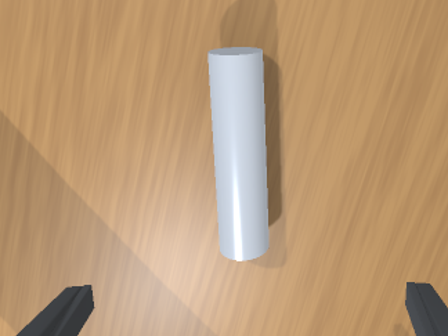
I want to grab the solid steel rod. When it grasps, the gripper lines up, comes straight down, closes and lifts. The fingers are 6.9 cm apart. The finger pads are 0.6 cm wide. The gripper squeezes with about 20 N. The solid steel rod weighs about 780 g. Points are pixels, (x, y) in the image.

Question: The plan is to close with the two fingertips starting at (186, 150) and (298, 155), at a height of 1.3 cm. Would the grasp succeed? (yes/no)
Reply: yes
